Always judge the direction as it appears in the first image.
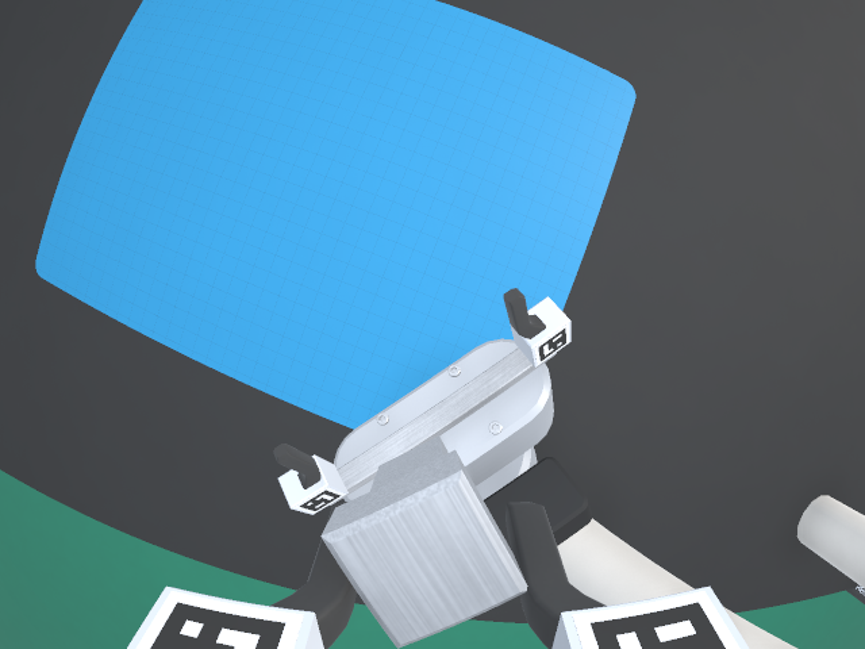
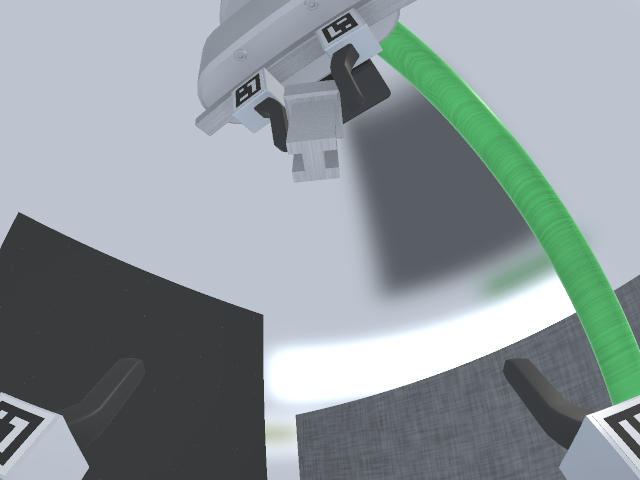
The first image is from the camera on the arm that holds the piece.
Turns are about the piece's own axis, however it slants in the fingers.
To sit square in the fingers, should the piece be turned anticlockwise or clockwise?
Clockwise

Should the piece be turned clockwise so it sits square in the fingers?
Yes
